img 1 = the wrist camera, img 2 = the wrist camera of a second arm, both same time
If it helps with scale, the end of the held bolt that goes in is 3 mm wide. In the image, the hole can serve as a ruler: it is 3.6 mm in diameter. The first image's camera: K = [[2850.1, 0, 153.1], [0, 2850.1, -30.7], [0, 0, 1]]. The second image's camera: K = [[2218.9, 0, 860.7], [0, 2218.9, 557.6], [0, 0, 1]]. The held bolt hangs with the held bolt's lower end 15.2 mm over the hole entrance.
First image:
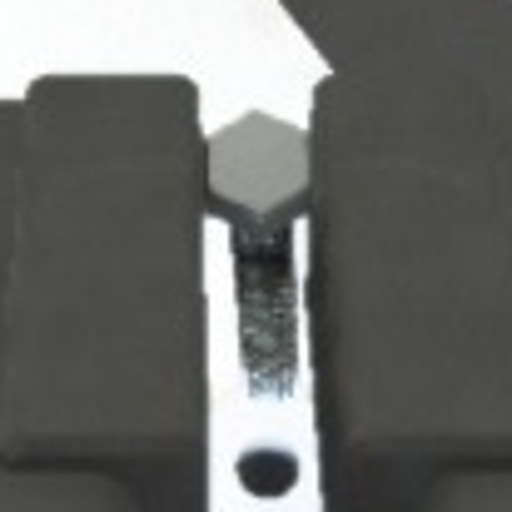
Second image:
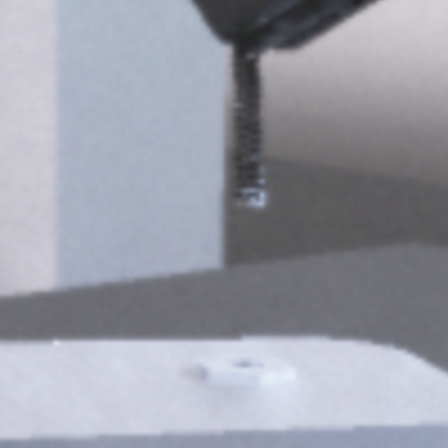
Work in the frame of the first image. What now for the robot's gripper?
Tilt the held bolt's top 2 degrees right, pivoting on its tip. Then push it straight in.
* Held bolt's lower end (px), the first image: x=270, y=378
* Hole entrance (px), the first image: x=267, y=467
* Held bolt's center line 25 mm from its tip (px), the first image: x=258, y=164
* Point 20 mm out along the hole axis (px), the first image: x=273, y=345
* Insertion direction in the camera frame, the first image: [0.02, 0.45, 0.89]
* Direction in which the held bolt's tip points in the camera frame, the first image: [0.06, 0.48, 0.88]
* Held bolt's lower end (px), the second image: x=249, y=202
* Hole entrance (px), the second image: x=244, y=363
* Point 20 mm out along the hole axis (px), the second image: x=250, y=150
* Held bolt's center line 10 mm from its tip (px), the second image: x=247, y=93
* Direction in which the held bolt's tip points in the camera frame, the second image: [-0.06, 0.95, 0.30]
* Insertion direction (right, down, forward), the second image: [-0.10, 0.96, 0.27]
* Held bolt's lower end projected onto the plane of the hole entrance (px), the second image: x=245, y=363
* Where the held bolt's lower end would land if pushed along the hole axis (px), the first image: x=266, y=468
